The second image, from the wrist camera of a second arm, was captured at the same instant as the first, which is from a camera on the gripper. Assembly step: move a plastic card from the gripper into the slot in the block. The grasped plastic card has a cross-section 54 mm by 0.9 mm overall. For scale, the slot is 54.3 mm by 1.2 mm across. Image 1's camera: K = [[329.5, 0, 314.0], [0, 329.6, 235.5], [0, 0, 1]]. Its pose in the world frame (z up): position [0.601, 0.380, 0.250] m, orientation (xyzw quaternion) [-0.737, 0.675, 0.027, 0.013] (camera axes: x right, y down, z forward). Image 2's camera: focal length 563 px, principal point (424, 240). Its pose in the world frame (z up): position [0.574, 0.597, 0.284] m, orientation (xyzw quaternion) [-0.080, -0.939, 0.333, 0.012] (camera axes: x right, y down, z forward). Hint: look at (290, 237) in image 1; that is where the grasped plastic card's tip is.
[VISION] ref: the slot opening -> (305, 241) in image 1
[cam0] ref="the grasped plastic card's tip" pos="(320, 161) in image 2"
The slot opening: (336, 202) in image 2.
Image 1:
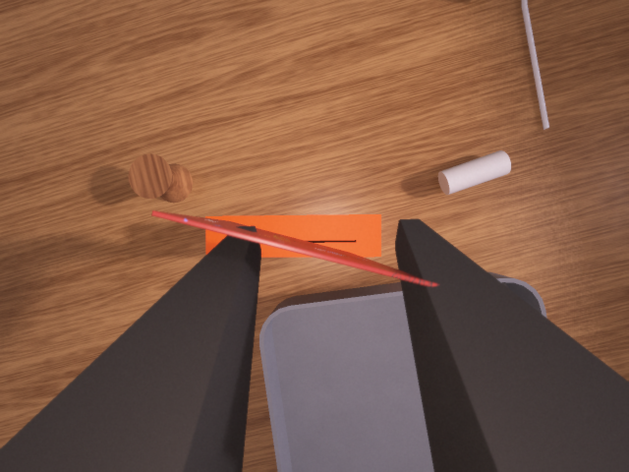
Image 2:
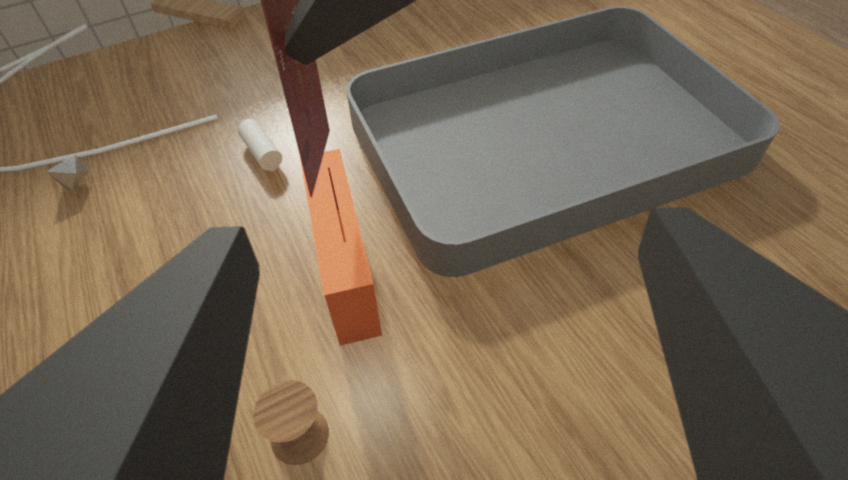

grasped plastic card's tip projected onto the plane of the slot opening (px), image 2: (332, 209)
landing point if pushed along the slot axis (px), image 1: (298, 236)
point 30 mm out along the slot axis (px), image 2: (326, 159)
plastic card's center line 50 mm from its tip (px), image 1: (295, 243)
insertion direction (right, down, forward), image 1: [0.06, -0.02, 1.00]
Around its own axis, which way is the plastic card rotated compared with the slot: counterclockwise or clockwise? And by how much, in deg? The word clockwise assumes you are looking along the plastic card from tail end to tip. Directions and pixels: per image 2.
clockwise, 15 degrees
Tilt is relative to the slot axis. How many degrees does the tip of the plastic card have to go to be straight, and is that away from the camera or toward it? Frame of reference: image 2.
9°, away from the camera
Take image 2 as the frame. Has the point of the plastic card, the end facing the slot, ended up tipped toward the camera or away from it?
Toward the camera
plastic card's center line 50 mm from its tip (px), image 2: (298, 59)
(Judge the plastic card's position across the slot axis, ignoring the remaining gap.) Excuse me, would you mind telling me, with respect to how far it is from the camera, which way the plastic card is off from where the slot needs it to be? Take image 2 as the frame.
Too near the camera
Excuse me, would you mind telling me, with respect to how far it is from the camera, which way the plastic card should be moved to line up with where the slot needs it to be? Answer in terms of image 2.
Farther from the camera
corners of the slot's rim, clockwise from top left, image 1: (257, 240), (354, 240), (354, 242), (257, 243)
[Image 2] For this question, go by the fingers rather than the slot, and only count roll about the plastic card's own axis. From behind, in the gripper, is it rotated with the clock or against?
with
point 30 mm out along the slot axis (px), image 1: (299, 243)
